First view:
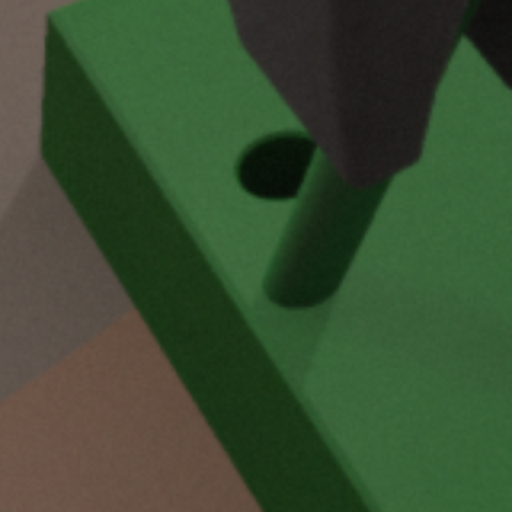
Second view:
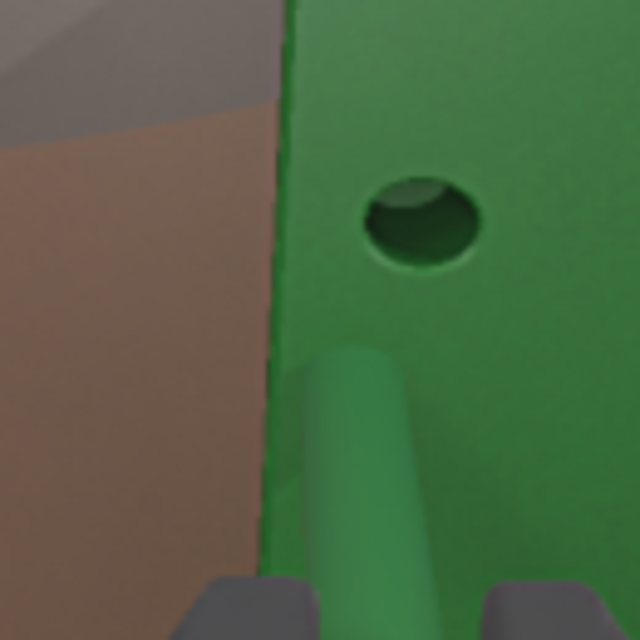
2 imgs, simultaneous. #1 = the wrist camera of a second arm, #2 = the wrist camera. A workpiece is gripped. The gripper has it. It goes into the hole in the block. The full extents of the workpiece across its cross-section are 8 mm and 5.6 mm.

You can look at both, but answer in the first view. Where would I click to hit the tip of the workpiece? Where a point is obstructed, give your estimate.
(302,279)
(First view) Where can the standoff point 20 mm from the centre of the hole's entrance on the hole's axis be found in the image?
(311,32)
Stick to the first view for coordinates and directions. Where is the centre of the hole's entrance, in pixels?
(284,165)
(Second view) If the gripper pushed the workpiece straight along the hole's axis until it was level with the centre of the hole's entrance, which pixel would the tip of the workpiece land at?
(350,375)
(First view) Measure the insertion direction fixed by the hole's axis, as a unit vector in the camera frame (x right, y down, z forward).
[0.00, 0.55, 0.84]
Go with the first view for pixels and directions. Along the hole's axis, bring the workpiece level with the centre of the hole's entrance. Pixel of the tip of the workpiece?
(302,282)
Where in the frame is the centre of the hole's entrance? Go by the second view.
(422,225)
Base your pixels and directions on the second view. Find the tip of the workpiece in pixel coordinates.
(350,377)
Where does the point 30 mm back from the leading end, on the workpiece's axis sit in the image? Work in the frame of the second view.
(373,620)
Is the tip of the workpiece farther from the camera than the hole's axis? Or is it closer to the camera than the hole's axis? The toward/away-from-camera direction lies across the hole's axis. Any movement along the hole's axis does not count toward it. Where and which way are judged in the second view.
Farther
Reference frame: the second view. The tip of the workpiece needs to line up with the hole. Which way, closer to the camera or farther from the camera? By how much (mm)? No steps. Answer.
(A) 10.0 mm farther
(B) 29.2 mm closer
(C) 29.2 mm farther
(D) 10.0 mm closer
D
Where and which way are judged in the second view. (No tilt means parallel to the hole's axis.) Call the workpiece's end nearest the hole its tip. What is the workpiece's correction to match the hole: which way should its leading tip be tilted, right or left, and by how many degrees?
Left, 2.0 degrees
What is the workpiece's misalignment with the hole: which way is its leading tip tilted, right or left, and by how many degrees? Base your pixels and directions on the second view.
Right, 2.0 degrees
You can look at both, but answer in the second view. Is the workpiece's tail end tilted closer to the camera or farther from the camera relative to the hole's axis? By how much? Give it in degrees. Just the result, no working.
Farther, 7.6 degrees
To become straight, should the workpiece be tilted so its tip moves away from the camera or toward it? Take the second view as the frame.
It should be tilted so its tip moves away from the camera.
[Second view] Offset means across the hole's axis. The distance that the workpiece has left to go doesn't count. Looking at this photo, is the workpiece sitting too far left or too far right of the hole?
It's sitting too far left.
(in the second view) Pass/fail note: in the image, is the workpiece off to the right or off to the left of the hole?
Off to the left
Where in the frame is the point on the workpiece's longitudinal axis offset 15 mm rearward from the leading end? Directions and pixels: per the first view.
(337,204)
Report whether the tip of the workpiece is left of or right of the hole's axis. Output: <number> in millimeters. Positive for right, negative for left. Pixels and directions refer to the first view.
3.7
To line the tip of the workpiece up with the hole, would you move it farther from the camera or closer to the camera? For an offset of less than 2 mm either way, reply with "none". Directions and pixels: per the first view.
Farther
